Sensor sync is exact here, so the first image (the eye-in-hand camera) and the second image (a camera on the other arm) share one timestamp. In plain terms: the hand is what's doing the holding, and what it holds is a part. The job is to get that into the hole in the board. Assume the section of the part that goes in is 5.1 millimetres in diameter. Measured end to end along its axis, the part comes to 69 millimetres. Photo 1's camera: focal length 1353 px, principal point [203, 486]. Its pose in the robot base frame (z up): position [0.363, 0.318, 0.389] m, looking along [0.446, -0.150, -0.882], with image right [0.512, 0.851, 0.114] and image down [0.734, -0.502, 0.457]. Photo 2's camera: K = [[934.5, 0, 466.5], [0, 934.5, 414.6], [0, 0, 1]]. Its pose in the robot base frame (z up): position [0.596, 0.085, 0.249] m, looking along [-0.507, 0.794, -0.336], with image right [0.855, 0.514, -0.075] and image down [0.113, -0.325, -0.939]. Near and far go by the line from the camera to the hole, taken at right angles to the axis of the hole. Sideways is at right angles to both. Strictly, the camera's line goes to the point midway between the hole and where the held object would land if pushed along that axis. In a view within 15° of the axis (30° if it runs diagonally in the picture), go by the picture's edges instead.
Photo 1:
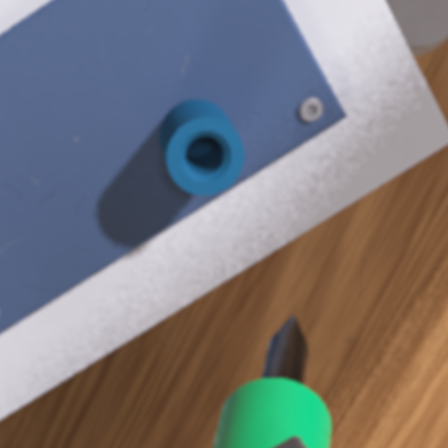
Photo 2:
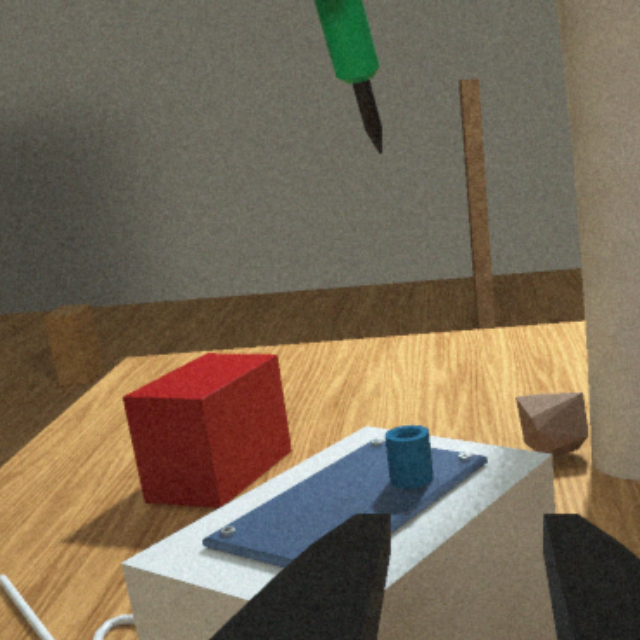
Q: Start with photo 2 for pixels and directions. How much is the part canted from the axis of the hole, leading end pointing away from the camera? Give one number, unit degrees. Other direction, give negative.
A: 15

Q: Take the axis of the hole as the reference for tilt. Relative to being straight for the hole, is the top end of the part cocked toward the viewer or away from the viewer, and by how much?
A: Toward the viewer, 15°

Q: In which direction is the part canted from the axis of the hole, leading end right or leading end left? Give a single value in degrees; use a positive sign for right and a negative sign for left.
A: 9

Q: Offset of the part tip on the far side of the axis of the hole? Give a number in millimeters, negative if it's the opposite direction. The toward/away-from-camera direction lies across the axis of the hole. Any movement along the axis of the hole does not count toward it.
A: 1
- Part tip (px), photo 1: [293, 318]
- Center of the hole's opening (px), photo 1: [205, 157]
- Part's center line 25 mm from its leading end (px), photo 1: [274, 431]
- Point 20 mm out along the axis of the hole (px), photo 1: [219, 185]
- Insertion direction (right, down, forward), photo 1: [-0.11, -0.46, 0.88]
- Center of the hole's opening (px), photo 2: [407, 432]
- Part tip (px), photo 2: [380, 153]
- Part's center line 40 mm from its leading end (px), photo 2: [341, 10]
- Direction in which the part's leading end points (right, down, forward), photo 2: [0.21, 0.80, 0.57]
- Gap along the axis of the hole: 87 mm
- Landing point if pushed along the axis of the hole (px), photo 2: [409, 431]
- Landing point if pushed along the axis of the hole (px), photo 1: [211, 153]
